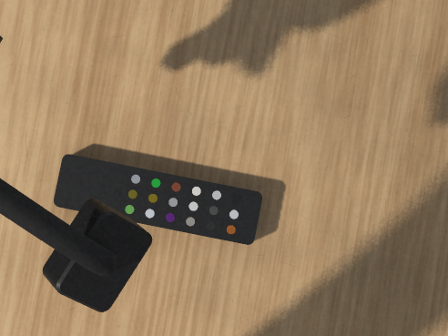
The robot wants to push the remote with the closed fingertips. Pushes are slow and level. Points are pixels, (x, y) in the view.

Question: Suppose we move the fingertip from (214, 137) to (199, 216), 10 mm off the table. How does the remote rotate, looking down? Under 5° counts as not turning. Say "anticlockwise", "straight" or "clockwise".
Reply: clockwise
